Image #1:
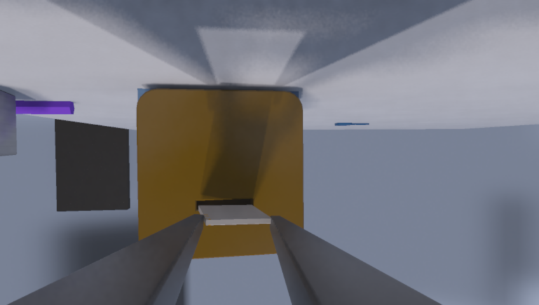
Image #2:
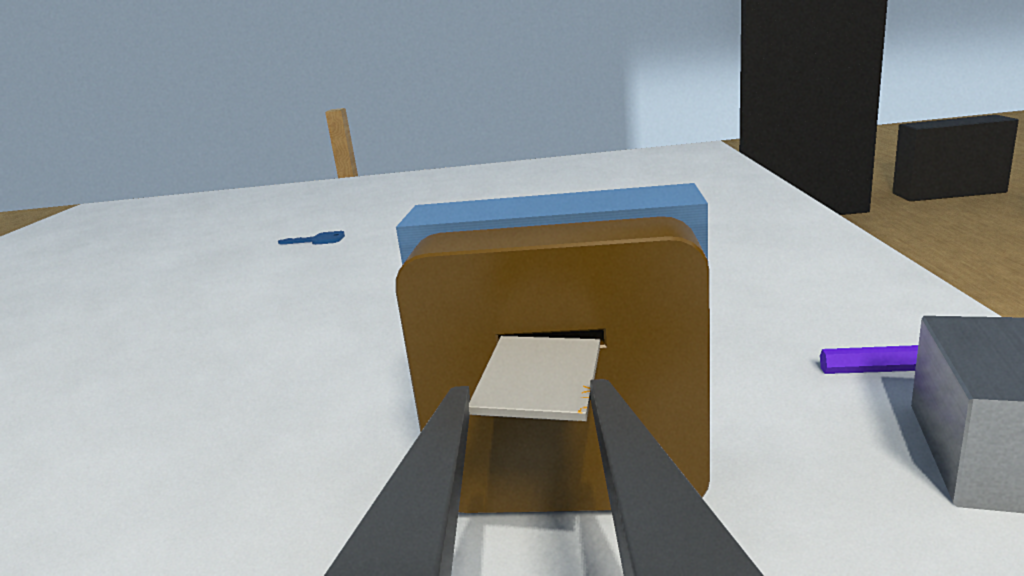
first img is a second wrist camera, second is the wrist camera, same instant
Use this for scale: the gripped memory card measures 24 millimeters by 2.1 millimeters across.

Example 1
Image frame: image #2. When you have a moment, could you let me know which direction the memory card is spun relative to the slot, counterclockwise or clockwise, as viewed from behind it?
Clockwise
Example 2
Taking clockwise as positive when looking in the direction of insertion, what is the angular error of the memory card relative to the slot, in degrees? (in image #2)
2°
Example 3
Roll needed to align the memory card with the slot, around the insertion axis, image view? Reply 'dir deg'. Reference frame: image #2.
ccw 2
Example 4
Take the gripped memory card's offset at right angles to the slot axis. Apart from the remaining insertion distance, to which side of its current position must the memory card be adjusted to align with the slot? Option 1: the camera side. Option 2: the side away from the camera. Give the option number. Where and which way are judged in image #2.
2
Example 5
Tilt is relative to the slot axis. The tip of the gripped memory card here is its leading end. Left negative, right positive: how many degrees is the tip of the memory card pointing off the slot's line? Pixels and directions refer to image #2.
6°
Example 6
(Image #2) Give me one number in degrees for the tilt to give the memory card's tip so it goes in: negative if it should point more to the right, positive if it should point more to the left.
+6°
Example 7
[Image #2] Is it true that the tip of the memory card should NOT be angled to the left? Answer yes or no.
no
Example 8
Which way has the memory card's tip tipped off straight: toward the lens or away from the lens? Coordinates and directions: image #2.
Toward the lens, by 2°.
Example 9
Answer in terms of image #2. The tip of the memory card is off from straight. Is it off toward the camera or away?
toward
